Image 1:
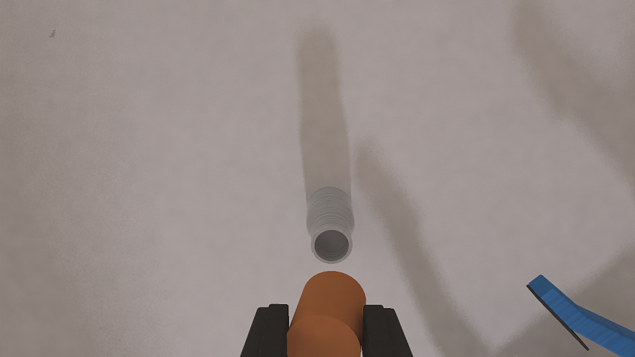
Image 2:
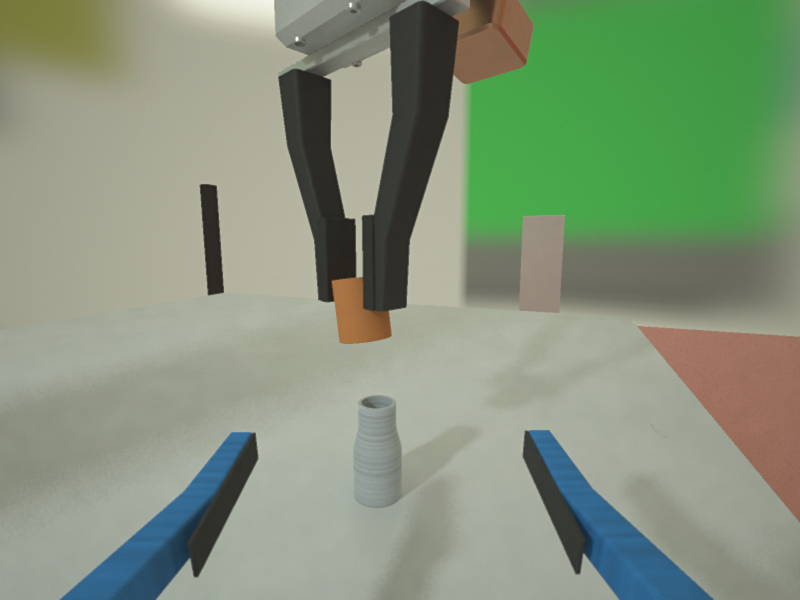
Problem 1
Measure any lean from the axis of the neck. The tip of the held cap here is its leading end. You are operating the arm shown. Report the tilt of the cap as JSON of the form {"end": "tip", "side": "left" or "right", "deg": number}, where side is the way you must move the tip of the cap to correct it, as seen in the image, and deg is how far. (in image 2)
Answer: {"end": "tip", "side": "left", "deg": 6}

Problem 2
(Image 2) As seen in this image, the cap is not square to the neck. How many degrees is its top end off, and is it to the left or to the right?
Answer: 6 degrees, to the left

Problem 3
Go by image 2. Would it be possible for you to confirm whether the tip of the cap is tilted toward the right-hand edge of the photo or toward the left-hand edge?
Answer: It is tilted toward the right-hand edge.

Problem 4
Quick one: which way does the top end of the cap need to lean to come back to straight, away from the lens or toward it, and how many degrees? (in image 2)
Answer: Toward the lens, 7°

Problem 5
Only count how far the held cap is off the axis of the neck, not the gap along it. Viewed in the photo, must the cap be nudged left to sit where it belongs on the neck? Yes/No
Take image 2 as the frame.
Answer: No

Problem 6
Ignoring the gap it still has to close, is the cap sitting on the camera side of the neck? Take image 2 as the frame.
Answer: Yes

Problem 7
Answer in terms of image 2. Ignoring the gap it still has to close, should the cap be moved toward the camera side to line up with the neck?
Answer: No

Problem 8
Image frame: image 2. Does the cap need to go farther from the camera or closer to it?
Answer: Farther from the camera, by 4 mm.
